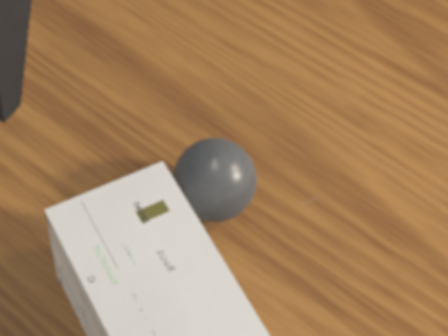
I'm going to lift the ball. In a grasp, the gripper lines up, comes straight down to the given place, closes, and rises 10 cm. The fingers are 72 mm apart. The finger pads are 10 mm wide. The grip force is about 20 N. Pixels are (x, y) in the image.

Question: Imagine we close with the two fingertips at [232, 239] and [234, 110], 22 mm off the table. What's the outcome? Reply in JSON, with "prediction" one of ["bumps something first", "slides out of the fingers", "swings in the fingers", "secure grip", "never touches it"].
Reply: {"prediction": "secure grip"}
